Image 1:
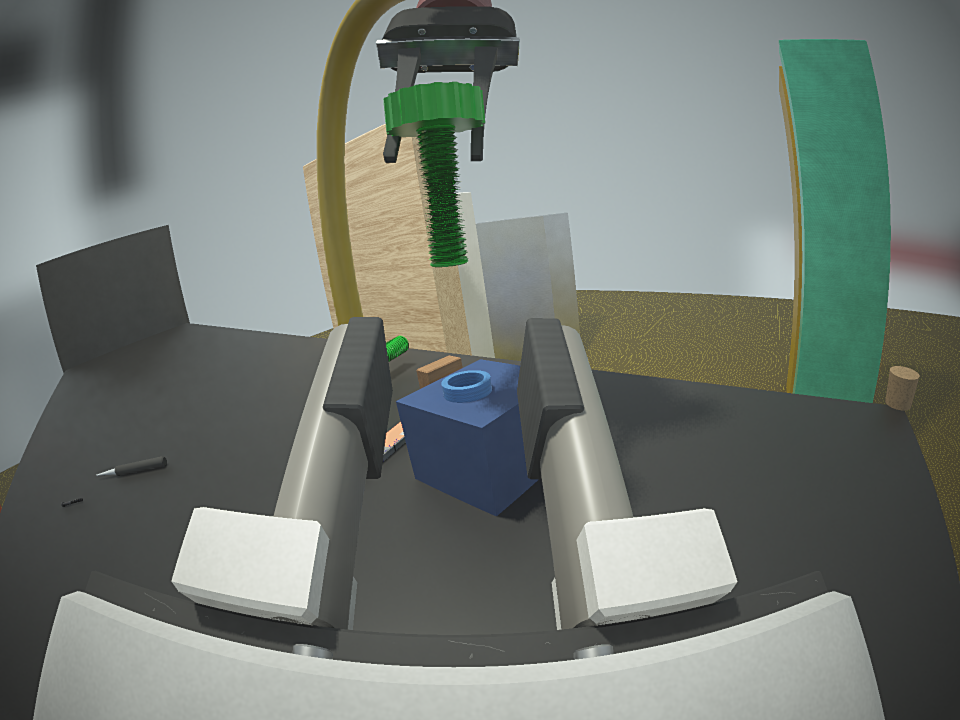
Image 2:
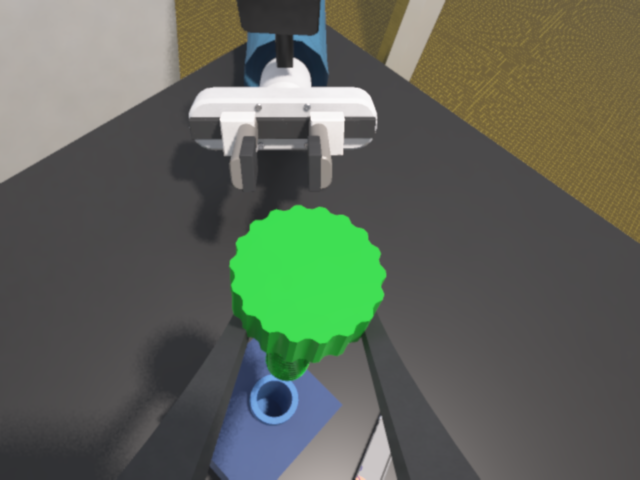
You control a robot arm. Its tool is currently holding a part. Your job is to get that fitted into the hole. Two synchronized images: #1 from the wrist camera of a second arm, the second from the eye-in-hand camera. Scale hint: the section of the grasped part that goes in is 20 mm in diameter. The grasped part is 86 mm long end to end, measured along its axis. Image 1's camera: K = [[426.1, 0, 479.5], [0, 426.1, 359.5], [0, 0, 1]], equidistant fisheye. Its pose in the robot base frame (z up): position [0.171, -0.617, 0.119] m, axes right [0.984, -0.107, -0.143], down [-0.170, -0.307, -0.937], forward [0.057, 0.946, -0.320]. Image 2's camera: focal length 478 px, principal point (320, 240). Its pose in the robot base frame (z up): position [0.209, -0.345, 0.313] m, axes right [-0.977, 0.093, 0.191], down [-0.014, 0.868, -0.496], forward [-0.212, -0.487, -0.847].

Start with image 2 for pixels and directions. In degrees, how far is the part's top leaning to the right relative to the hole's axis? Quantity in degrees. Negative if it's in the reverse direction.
-3
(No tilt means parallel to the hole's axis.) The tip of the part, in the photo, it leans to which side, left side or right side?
right
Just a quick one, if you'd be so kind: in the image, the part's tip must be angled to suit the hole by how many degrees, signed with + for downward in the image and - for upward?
-3°
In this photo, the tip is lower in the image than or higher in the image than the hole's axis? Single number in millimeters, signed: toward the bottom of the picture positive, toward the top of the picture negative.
-3.5
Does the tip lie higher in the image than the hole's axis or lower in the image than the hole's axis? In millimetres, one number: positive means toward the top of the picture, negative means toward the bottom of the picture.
+3.5
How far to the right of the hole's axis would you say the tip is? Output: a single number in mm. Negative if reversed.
-1.5
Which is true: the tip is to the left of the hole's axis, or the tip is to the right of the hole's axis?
left
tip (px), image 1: (449, 264)
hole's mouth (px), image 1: (465, 379)
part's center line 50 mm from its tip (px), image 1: (439, 164)
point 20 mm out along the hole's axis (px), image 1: (459, 344)
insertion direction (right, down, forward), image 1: [0.14, 0.94, 0.32]
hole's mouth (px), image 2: (274, 398)
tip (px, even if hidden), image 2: (287, 360)
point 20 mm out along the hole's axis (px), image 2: (278, 390)
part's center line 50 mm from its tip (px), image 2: (297, 315)
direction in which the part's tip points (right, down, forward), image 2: [-0.14, 0.54, 0.83]
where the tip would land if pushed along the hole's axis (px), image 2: (272, 392)
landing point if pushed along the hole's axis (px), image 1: (468, 381)
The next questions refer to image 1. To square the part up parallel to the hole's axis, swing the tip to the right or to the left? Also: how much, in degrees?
right, 3 degrees
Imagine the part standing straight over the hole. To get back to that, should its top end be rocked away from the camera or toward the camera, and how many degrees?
Away from the camera, 3 degrees.
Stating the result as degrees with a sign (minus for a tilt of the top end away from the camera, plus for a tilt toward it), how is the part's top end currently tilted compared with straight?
+3°
